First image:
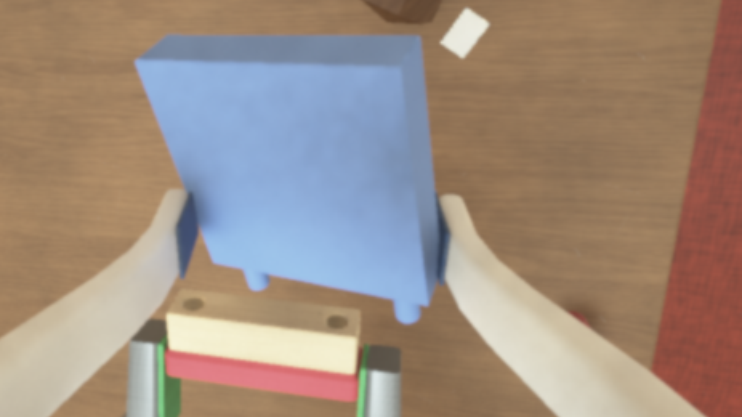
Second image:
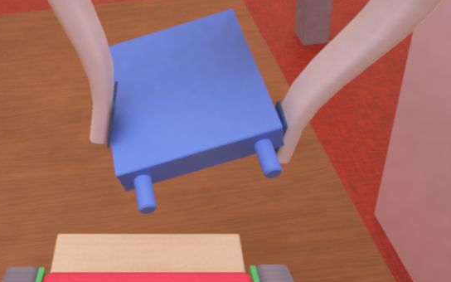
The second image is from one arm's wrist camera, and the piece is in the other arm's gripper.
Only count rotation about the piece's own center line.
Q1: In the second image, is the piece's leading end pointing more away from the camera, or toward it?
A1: toward
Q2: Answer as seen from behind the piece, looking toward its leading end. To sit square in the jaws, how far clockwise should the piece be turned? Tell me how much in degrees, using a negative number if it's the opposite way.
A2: -22.8
